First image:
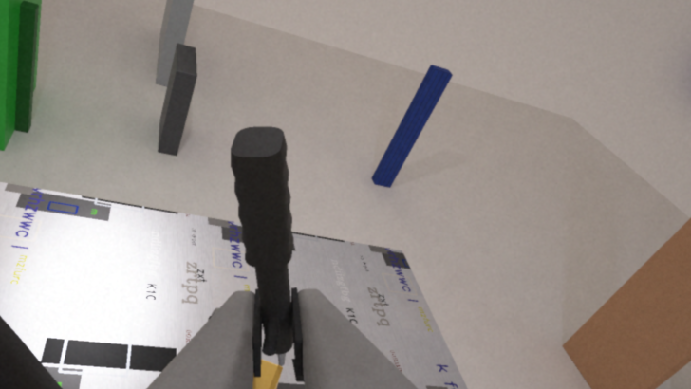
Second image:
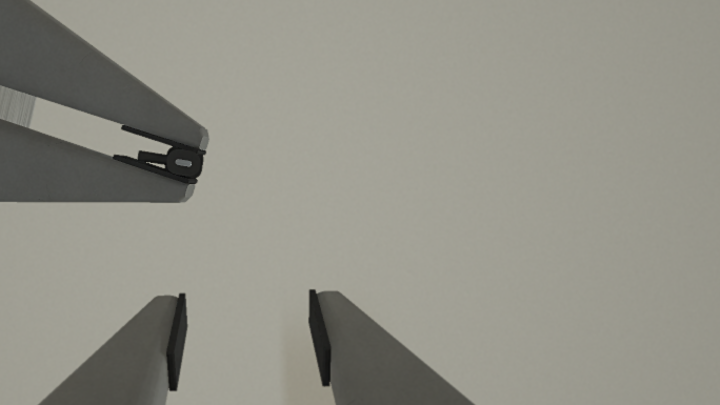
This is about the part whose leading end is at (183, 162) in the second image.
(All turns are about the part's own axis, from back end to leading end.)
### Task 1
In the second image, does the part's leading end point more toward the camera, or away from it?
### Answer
toward
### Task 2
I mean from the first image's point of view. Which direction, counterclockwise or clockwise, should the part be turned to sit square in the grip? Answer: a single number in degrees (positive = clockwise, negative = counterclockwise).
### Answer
-8
